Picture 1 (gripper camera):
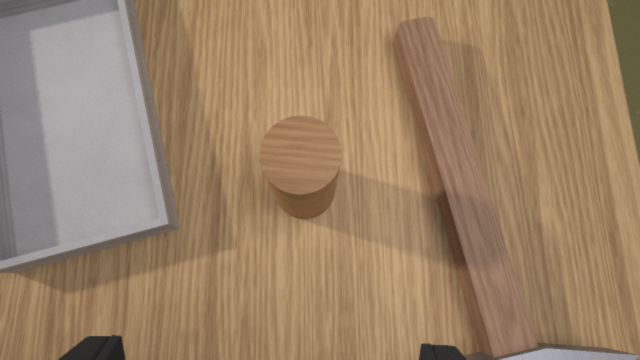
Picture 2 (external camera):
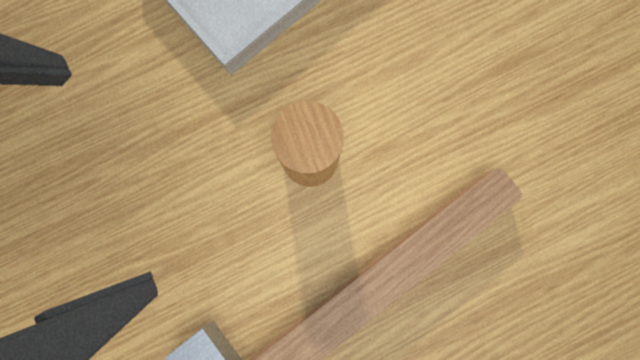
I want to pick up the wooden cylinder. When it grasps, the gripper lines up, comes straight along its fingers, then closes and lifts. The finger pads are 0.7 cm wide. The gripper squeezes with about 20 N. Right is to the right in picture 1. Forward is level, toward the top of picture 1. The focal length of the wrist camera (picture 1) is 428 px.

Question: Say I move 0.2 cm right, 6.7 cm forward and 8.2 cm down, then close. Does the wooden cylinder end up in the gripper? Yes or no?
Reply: Yes
